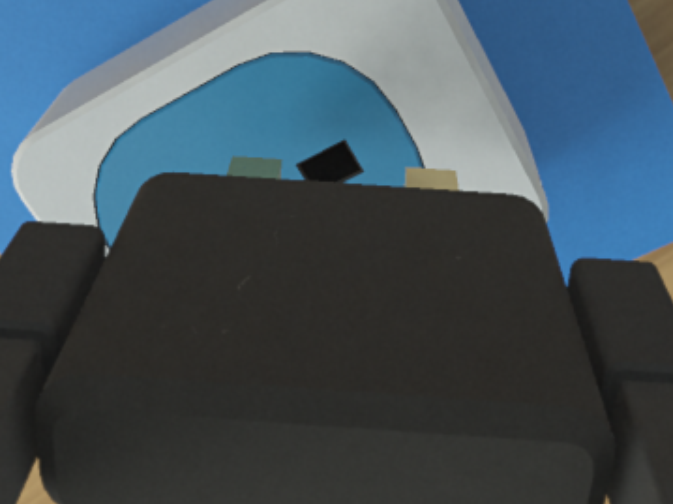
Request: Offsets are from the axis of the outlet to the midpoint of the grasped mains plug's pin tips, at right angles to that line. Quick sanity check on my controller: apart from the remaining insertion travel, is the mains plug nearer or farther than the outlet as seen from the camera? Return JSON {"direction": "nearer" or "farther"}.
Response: {"direction": "nearer"}
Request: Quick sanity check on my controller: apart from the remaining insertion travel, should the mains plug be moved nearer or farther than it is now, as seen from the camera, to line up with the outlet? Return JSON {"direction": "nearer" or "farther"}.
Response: {"direction": "farther"}
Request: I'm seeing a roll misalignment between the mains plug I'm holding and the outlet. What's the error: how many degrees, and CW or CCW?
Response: 33° CW
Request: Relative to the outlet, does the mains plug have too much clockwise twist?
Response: Yes.
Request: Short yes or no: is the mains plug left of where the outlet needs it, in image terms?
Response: No
